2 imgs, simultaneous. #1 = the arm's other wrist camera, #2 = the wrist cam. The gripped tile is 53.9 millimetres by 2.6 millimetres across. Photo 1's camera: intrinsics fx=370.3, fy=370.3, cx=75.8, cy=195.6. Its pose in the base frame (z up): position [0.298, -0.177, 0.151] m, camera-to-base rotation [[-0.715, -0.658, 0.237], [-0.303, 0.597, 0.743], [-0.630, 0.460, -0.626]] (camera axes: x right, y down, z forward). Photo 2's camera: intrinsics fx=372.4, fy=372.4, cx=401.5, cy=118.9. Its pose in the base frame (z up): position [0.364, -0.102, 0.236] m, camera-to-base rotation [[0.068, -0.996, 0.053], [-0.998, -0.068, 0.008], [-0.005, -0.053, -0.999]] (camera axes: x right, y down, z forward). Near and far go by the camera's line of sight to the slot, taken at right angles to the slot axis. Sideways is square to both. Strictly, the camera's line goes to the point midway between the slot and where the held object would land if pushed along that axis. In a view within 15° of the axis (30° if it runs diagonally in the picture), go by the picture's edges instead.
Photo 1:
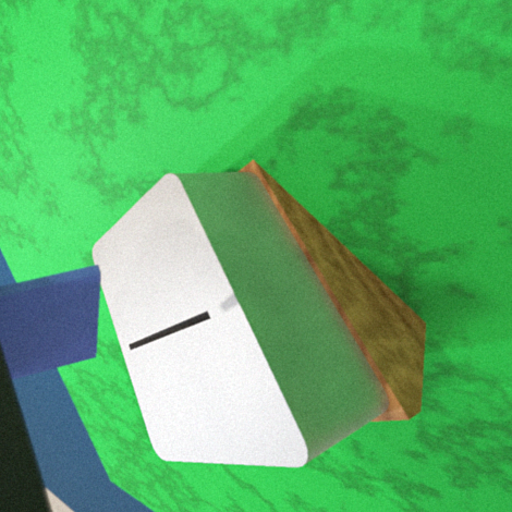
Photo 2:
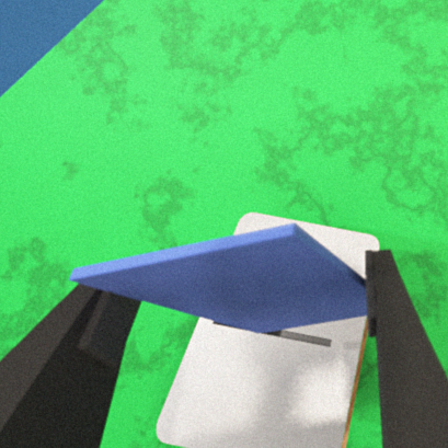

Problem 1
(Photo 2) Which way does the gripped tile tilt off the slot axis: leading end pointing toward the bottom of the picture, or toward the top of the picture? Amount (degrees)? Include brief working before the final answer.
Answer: Leading end at [325, 318]
50 mm back along its center line: [247, 283]
If it were straight, that would be at [308, 303]
The difference has a component of 21.0 px toward the top of the picture
At about 4.28 px/mm, that's 21.0 / 4.28 = 4.9 mm
Its back end leans asin(4.9 / 50) = 6° that way, so its leading end points toward the bottom of the picture
So: 6° down
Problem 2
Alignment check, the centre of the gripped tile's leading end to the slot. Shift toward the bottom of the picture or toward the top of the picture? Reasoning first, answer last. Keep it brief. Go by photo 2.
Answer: Leading end at [325, 318], slot at [272, 331]
Gap along the axis ≈ 40.7 mm
Pushed straight in, it lands at [333, 325]
Its miss has a component of 6.4 px toward the top of the picture
Scale that way ≈ 2.54 px/mm
Offset = 6.4 / 2.54 = 2.5 mm
So: down
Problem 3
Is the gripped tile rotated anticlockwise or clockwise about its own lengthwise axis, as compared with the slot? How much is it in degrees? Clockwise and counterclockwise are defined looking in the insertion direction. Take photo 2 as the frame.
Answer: 15° anticlockwise
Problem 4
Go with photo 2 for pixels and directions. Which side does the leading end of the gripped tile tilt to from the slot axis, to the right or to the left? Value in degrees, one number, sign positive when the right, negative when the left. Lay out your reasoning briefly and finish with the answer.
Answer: Leading end at [325, 318]
50 mm back along its center line: [247, 283]
If it were straight, that would be at [308, 303]
The difference has a component of 67.0 px to the left
At about 3.94 px/mm, that's 67.0 / 3.94 = 17.0 mm
Its back end leans asin(17.0 / 50) = 20° that way, so its leading end points to the right
So: 20
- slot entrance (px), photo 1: [163, 333]
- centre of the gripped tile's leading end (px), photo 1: [97, 318]
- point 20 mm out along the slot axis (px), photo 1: [121, 345]
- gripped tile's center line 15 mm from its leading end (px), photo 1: [46, 331]
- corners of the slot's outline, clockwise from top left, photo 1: [127, 344], [207, 310], [211, 318], [130, 351]
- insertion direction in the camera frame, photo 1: [0.88, -0.04, 0.47]
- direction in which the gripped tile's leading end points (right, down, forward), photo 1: [0.97, -0.19, 0.15]
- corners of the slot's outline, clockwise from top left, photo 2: [214, 316], [331, 339], [330, 347], [211, 324]
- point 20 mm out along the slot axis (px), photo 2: [261, 329]
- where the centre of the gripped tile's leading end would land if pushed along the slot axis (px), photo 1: [199, 295]
